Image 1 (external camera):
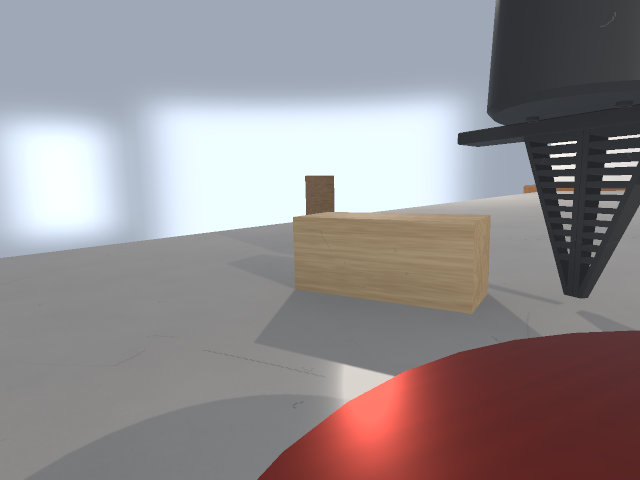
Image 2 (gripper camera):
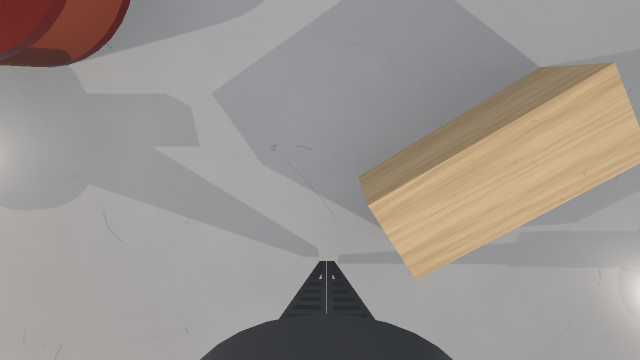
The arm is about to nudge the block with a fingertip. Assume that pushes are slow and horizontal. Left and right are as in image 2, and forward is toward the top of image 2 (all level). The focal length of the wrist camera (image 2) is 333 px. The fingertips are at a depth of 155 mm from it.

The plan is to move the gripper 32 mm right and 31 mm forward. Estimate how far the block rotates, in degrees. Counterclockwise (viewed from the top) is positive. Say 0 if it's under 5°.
0
